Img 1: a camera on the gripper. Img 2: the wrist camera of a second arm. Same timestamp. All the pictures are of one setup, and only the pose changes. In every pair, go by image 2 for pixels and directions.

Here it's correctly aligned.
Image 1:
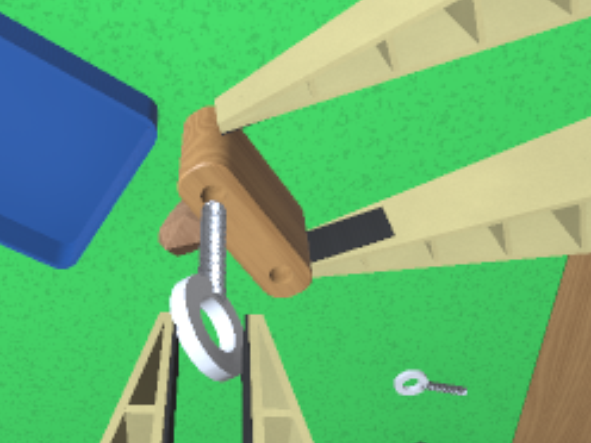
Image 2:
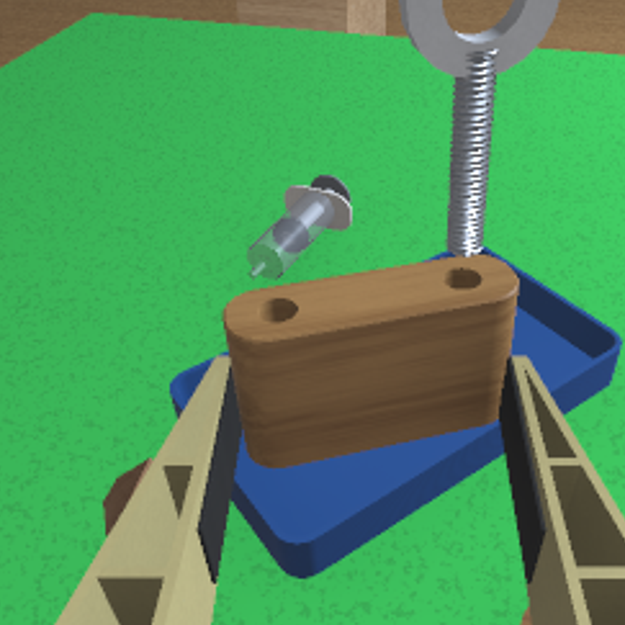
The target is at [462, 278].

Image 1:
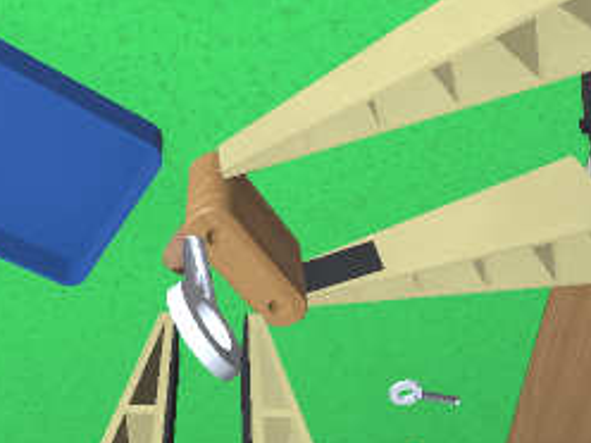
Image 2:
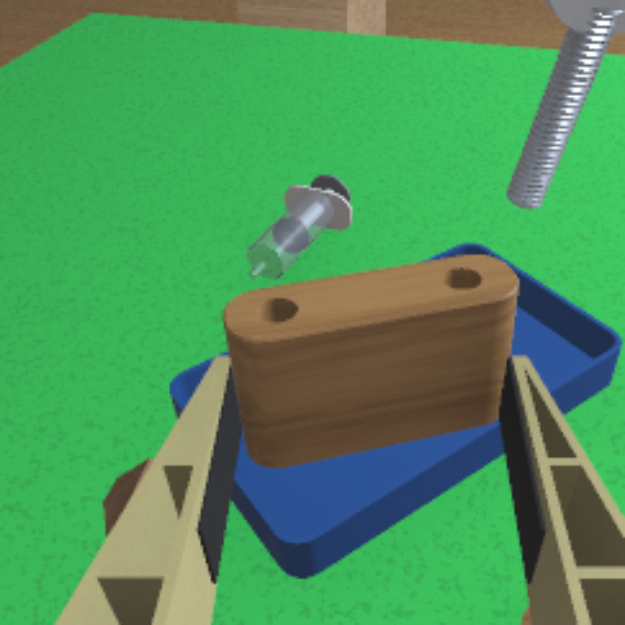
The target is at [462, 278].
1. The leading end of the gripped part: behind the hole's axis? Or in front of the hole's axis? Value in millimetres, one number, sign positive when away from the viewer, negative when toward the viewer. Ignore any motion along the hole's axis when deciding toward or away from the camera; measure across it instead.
+4.3
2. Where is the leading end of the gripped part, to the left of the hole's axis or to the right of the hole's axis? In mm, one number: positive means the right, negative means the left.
+8.7
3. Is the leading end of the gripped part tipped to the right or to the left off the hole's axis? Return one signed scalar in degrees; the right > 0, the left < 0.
-12.2
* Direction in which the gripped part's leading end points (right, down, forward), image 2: [-0.16, 0.66, 0.74]

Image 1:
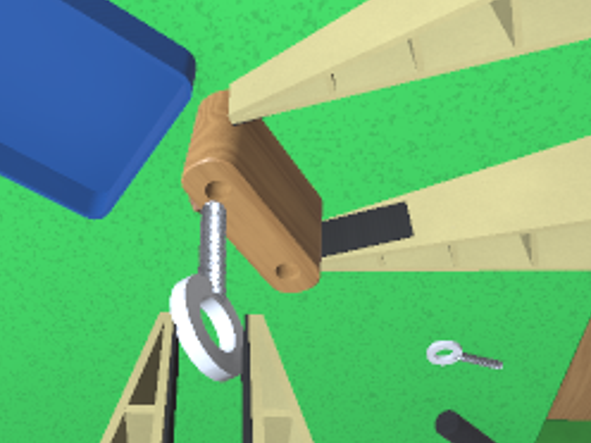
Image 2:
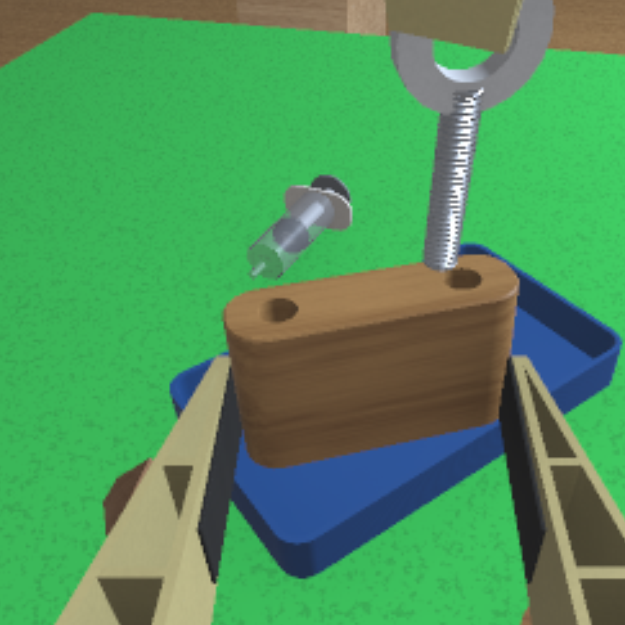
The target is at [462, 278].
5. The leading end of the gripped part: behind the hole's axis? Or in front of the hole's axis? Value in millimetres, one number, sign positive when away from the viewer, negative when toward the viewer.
+2.0
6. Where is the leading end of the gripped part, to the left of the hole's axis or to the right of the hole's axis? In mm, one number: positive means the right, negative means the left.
-3.9
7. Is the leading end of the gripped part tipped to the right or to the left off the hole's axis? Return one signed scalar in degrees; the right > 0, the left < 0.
-4.4
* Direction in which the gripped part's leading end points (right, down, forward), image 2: [-0.04, 0.70, 0.71]

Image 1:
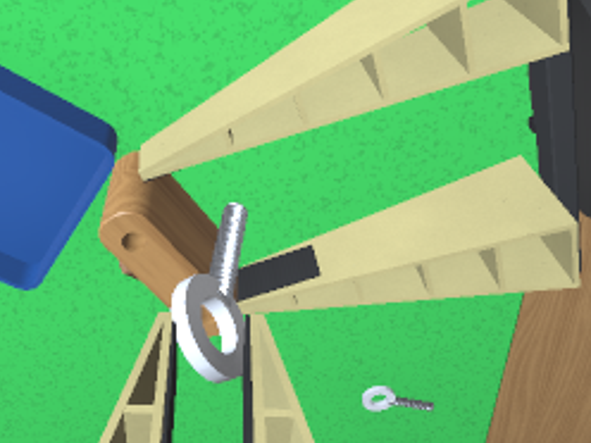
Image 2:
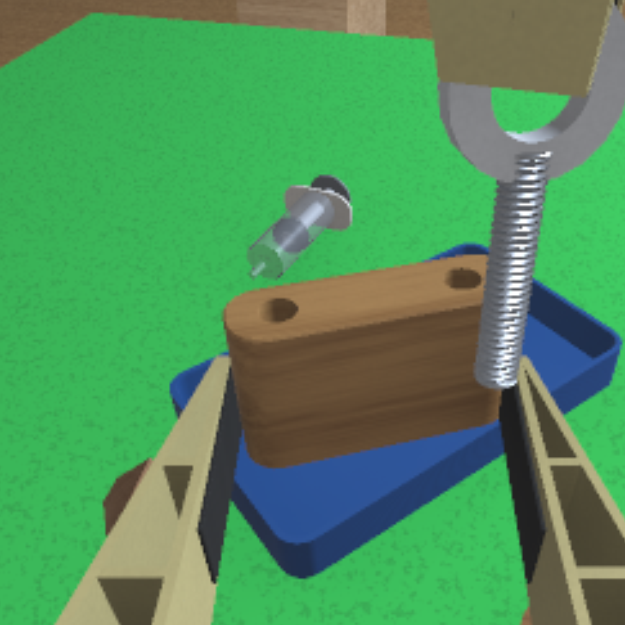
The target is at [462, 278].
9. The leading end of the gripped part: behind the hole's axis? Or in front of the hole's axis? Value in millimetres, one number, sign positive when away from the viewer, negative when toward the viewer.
-26.7
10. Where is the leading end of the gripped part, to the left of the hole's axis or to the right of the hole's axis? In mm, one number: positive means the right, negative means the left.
+6.1
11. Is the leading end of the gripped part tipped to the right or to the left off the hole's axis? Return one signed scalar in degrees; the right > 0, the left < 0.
-1.6
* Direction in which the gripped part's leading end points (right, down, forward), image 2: [-0.02, 0.86, 0.51]

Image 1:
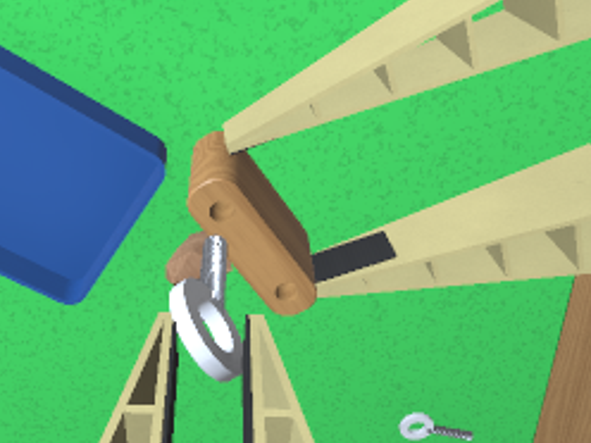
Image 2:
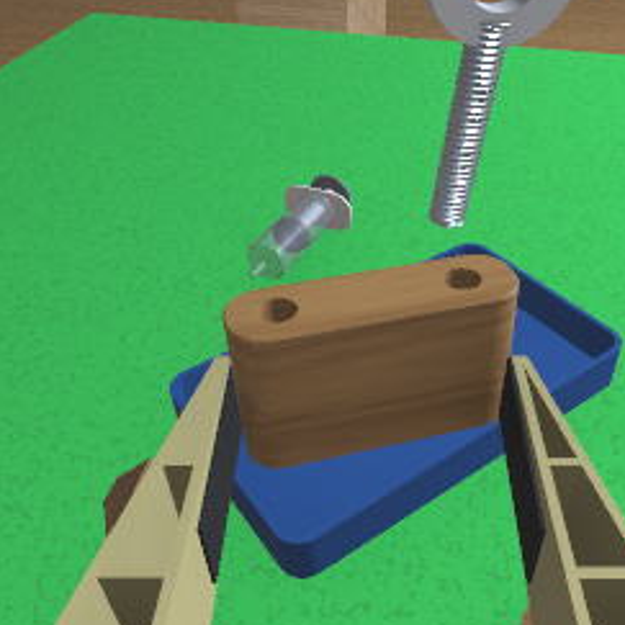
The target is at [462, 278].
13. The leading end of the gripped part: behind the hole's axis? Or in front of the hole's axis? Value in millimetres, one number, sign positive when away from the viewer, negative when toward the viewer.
+2.2
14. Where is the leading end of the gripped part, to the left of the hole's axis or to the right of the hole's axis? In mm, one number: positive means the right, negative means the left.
-3.1
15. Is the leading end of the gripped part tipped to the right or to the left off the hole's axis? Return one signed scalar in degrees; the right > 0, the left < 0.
-8.6
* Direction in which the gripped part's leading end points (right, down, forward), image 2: [-0.12, 0.76, 0.64]
